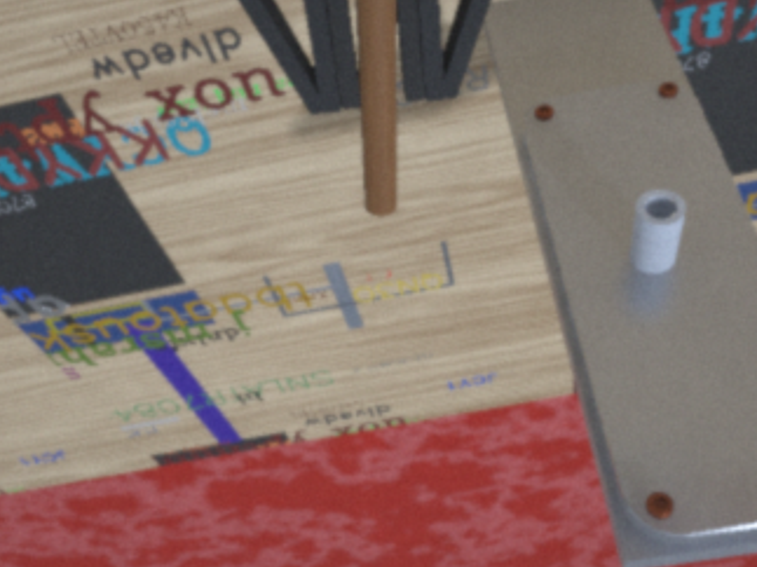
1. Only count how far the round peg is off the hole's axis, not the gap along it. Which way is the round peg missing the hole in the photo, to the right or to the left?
It's missing it to the left.
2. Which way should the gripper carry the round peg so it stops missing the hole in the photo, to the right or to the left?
It should carry it to the right.
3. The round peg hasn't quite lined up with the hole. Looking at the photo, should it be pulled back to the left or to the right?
It should be pulled back to the right.
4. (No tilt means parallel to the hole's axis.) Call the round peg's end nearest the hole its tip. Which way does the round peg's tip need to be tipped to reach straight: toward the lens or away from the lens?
Away from the lens, by 10.7°.
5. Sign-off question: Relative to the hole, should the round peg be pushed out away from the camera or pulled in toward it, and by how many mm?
Out away from the camera, 31.2 mm
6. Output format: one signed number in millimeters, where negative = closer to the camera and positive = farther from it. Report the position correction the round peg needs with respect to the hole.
31.2
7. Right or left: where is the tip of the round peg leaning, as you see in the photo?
left
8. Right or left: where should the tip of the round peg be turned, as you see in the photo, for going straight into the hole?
right
